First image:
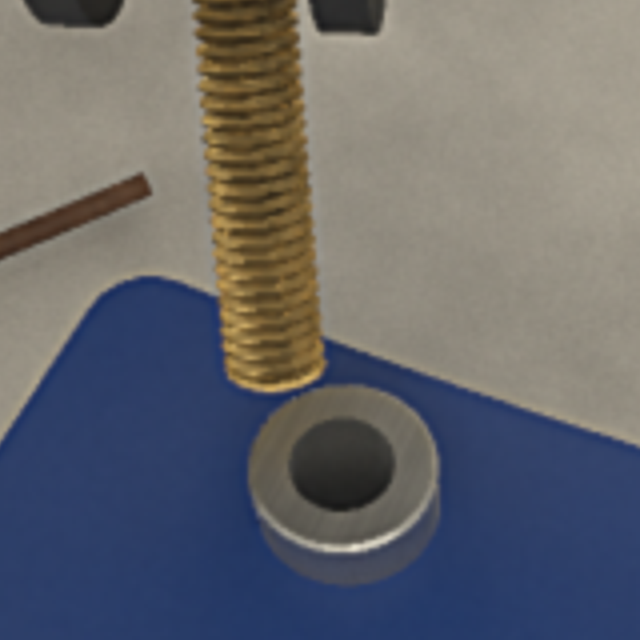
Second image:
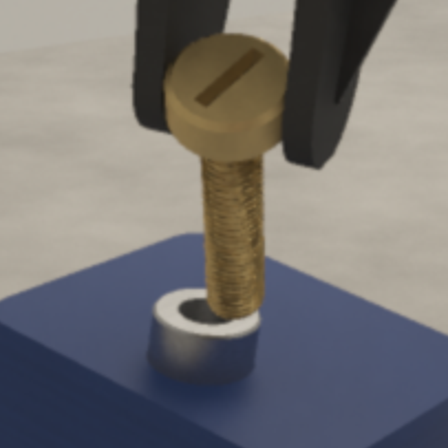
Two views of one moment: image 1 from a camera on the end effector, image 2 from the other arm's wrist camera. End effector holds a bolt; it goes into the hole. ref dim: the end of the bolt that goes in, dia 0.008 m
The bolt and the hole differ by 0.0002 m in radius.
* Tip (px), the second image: (235, 296)
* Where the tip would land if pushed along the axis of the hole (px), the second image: (230, 334)
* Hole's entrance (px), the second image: (207, 311)
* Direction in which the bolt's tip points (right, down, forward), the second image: [-0.06, 0.72, 0.69]
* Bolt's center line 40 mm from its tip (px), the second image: (230, 108)
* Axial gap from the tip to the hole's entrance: 5.7 mm
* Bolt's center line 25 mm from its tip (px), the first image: (249, 63)
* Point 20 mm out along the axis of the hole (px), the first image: (320, 334)
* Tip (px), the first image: (275, 370)
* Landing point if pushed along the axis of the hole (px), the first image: (283, 404)
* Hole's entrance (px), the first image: (341, 464)
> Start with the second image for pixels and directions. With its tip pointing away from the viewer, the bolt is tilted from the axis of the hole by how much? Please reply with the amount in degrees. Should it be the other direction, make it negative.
32.6
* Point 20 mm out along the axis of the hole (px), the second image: (226, 177)
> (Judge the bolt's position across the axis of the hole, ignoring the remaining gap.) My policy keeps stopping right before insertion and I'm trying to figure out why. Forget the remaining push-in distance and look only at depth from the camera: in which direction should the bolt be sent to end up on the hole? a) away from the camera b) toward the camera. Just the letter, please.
a
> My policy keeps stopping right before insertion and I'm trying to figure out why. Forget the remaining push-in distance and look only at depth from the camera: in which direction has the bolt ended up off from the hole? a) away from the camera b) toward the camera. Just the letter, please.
b
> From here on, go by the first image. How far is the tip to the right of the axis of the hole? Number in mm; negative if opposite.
-3.7
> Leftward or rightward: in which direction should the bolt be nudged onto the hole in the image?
Rightward
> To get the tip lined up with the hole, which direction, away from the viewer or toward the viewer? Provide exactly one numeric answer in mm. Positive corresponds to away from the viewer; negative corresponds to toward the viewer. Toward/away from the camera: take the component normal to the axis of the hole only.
-6.3
